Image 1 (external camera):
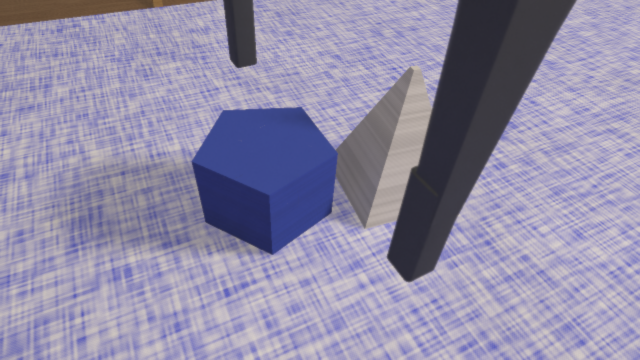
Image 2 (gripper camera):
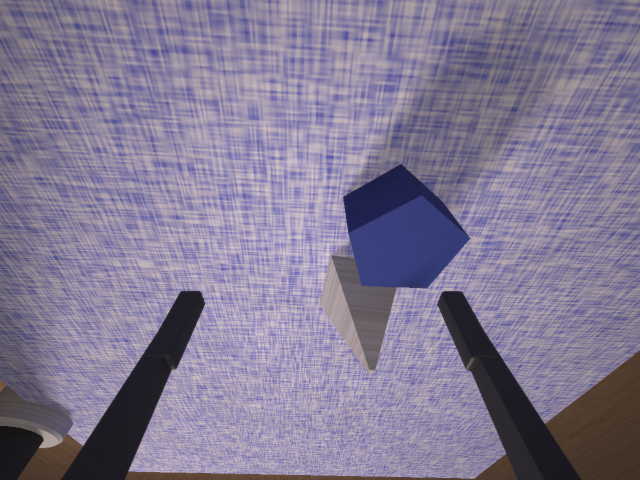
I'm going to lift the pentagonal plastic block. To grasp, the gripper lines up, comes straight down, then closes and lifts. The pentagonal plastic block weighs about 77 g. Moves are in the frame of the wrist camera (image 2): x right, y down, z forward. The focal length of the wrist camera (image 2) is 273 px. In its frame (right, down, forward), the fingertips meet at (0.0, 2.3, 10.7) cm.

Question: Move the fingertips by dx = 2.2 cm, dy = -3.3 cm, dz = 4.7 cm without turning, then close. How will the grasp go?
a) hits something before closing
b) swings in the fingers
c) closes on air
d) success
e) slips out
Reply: a
